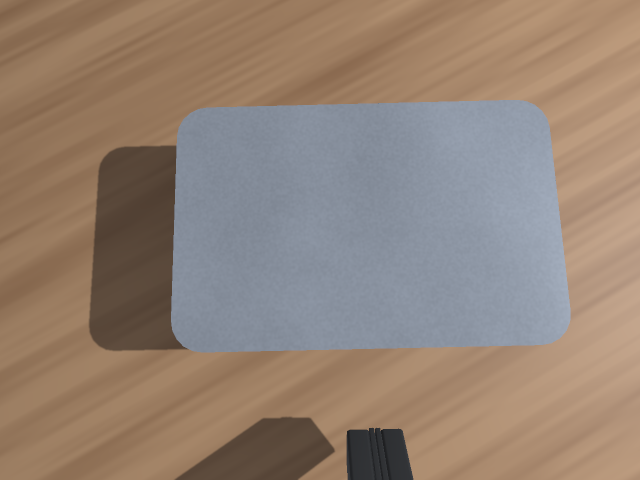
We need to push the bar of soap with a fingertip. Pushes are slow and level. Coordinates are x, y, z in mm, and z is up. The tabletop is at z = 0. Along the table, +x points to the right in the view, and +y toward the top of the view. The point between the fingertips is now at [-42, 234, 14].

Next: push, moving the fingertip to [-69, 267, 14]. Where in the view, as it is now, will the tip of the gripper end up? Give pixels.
[250, 285]

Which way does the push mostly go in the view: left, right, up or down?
up

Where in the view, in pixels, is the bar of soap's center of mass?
[361, 230]

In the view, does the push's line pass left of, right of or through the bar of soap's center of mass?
Left of it

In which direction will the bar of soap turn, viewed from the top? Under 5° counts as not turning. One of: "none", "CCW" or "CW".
CW
